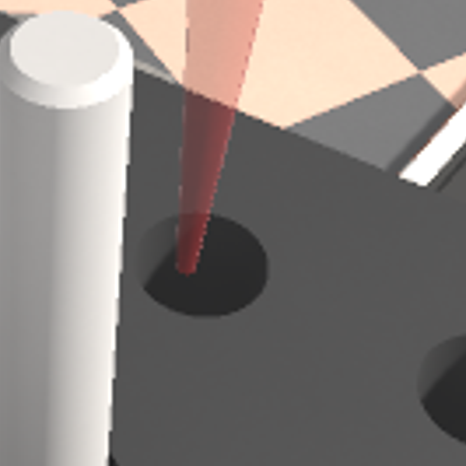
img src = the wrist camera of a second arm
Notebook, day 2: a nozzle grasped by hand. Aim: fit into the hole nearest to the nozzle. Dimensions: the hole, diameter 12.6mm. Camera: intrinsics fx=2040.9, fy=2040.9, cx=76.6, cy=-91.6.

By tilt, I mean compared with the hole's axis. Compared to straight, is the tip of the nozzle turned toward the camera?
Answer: Yes
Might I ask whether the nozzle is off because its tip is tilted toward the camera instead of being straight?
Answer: Yes
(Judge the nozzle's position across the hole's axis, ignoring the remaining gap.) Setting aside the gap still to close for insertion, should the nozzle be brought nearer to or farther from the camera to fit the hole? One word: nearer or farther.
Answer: farther
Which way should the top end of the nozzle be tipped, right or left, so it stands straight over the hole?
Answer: It should be tipped left.
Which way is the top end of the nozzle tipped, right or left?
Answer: It's tipped right.
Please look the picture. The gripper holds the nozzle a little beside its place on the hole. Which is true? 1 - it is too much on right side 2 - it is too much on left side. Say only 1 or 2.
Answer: 2
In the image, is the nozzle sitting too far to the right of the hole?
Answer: No
